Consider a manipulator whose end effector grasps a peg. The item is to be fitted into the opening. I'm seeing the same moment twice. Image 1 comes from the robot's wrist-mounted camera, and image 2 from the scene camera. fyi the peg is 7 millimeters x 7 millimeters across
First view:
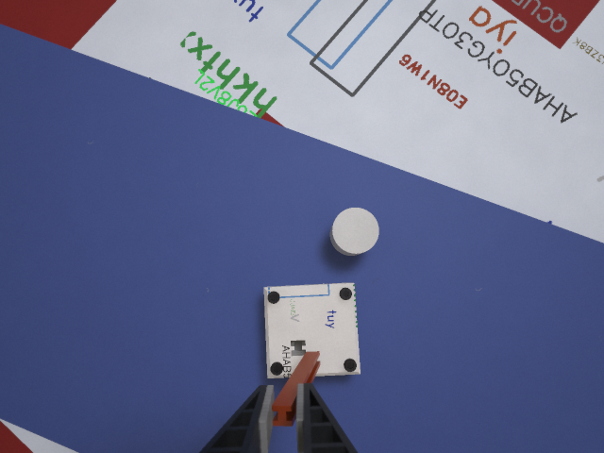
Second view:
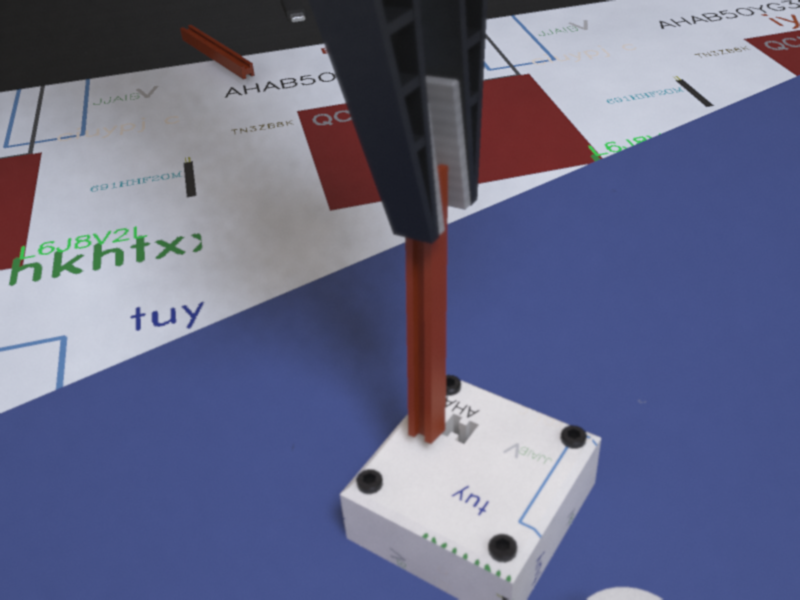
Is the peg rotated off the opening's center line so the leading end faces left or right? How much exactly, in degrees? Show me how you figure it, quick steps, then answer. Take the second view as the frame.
Leading end at (426, 433)
50 mm back along its center line: (426, 260)
If it were straight, that would be at (418, 282)
The difference has a component of 7.8 px right
At about 4.41 px/mm, that's 7.8 / 4.41 = 1.8 mm
Its rear end leans asin(1.8 / 50) = 2° that way, so its leading end points left
So: left, 2 degrees
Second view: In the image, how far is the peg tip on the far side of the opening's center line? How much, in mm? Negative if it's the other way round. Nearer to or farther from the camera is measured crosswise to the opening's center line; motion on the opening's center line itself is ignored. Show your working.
Leading end at (426, 433), opening at (458, 428)
Gap along the axis ≈ 3.0 mm
Pushed straight in, it lands at (427, 440)
Its miss has a component of 11.2 px toward the camera
Scale that way ≈ 2.88 px/mm
Offset = 11.2 / 2.88 = 3.9 mm
So: -3.9
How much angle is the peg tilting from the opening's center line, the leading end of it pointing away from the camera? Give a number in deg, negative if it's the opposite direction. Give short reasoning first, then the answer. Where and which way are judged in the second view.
If it were straight, the peg would be seen about 42° from end-on
It's seen about 52° from end-on
Its rear end leans 52 - 42 = 10° away from the camera, so its leading end points toward the camera
So: -10
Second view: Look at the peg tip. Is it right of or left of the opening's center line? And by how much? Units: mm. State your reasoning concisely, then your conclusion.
Leading end at (426, 433), opening at (458, 428)
Gap along the axis ≈ 3.0 mm
Pushed straight in, it lands at (427, 440)
Its miss has a component of 31.8 px left
Scale that way ≈ 3.8 px/mm
Offset = 31.8 / 3.8 = 8.4 mm
So: left, 8.4 mm
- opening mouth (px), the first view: (298, 348)
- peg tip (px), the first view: (313, 358)
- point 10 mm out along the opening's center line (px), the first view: (297, 351)
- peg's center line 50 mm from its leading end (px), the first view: (294, 392)
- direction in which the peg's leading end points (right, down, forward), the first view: [0.19, 0.03, 0.98]
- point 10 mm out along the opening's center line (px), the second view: (458, 402)
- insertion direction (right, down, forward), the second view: [0.05, 0.77, 0.63]
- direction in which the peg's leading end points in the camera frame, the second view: [0.02, 0.88, 0.48]
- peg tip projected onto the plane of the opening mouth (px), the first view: (313, 356)
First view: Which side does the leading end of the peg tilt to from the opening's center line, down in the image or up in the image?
up
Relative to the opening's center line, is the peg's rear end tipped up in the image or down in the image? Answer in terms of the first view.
down
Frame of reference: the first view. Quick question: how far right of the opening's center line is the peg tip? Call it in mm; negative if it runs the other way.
8.0
